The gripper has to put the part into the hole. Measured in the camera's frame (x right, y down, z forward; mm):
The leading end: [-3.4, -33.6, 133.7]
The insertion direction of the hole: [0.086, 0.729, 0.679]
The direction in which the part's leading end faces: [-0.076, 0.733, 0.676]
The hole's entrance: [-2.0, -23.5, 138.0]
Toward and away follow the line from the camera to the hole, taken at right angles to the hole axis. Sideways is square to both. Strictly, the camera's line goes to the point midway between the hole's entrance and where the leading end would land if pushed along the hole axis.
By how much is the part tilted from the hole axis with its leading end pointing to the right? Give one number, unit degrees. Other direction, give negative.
-9
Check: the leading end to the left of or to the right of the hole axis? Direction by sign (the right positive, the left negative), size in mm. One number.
-0.2
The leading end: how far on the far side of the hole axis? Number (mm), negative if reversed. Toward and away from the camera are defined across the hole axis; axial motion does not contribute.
3.7
